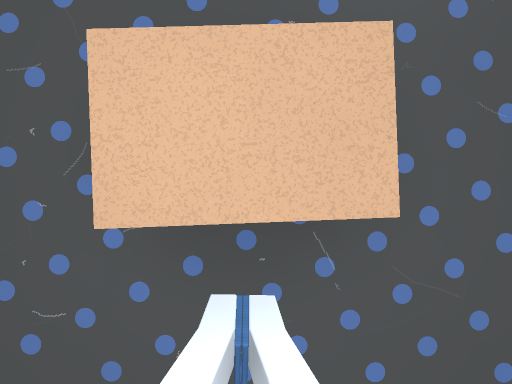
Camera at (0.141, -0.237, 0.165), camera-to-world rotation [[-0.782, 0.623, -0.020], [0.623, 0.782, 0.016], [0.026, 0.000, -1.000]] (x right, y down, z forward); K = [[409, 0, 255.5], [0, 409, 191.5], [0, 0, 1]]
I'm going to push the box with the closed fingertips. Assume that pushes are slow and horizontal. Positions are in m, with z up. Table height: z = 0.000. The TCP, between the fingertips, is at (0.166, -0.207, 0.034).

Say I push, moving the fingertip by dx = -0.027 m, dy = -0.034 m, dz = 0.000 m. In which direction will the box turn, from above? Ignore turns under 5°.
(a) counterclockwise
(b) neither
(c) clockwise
b

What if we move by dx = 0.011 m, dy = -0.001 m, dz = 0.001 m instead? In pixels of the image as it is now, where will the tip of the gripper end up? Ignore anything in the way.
(211, 333)

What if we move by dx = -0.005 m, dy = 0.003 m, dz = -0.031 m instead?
(258, 288)

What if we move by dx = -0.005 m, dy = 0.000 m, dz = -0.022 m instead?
(254, 285)
